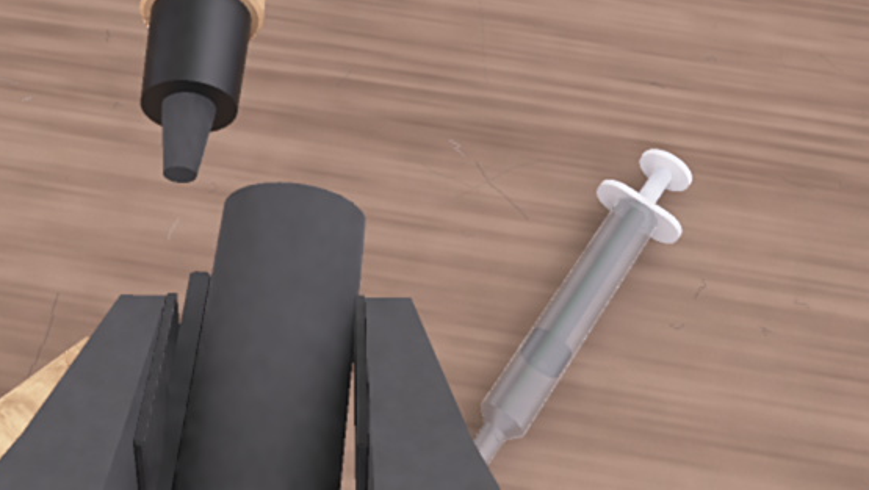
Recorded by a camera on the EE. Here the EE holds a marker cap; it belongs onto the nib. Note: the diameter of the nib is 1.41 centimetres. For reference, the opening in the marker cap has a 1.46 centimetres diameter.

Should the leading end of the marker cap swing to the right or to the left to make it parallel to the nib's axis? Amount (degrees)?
Left, 4.0°
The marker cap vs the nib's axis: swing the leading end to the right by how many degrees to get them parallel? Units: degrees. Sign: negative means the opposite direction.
-4.0
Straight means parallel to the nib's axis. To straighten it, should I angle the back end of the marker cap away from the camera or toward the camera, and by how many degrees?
Toward the camera, 4.2 degrees
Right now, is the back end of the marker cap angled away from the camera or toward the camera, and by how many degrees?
Away from the camera, 4.2 degrees
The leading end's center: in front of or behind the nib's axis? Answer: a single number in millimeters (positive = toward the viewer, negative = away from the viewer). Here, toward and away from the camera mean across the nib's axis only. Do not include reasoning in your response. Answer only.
-3.7
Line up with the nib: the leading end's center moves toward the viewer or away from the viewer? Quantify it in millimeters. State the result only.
Toward, 3.7 mm
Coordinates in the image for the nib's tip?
(179, 174)
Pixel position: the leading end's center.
(295, 212)
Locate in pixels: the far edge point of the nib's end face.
(179, 183)
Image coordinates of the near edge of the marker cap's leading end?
(301, 182)
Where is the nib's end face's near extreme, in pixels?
(179, 166)
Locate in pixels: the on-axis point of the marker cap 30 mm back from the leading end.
(261, 462)
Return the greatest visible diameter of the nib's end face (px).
34 px
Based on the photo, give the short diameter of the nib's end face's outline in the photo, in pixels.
17 px
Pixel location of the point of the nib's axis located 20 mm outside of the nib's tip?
(158, 330)
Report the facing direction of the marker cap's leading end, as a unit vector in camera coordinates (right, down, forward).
[0.10, -0.83, 0.55]
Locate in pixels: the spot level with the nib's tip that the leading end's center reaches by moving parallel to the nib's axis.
(295, 198)
